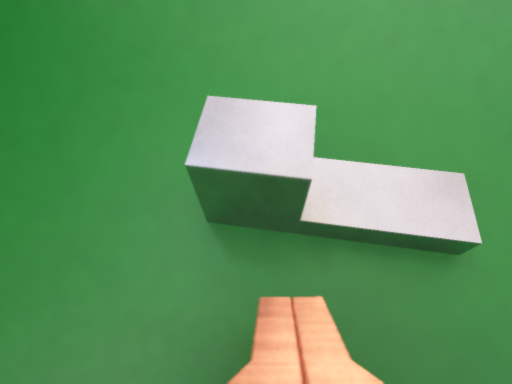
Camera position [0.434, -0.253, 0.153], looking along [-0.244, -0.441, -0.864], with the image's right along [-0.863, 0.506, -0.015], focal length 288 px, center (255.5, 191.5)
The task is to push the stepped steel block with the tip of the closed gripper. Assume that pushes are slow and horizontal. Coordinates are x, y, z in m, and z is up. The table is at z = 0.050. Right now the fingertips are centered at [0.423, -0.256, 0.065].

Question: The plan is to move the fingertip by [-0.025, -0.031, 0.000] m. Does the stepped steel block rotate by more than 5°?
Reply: No.

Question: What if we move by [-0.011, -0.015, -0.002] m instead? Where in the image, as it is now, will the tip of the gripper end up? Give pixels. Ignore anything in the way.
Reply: [292, 261]

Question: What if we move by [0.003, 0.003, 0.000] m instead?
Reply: [285, 344]

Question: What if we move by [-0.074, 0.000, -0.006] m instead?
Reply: [461, 213]

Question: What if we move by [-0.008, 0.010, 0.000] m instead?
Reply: [334, 344]

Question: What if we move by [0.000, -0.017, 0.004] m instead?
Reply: [258, 269]

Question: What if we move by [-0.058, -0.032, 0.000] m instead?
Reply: [371, 158]
